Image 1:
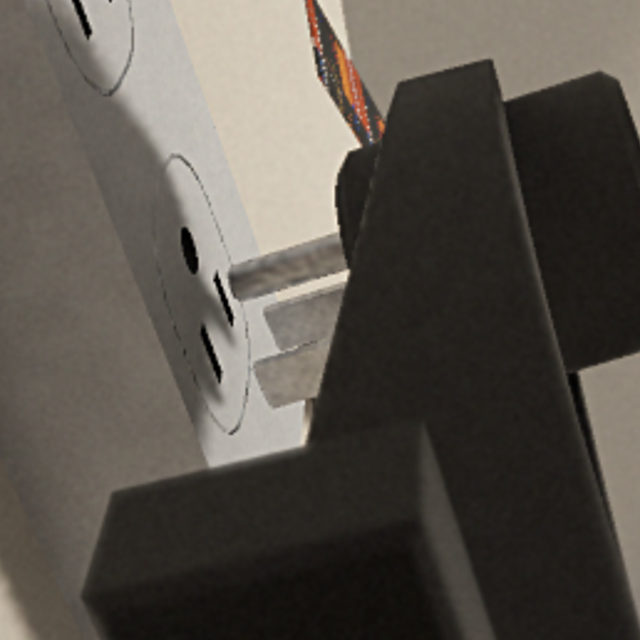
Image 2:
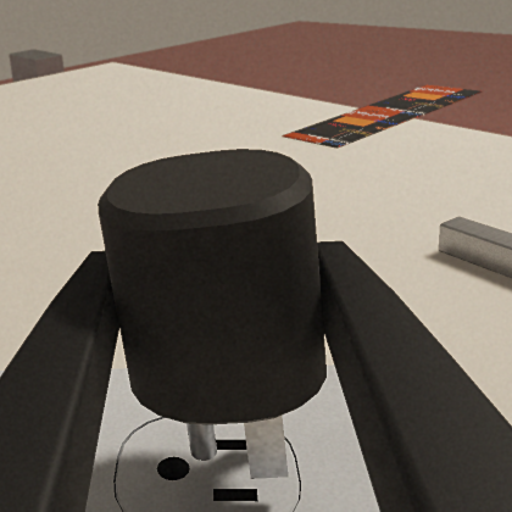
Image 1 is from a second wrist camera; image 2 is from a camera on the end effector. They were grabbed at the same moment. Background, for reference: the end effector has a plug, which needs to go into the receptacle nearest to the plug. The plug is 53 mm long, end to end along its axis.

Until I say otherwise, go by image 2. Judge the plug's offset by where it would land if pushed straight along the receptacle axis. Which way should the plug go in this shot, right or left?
It should go left.
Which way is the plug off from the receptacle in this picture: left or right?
right
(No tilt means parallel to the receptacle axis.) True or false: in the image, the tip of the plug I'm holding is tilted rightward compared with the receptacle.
True
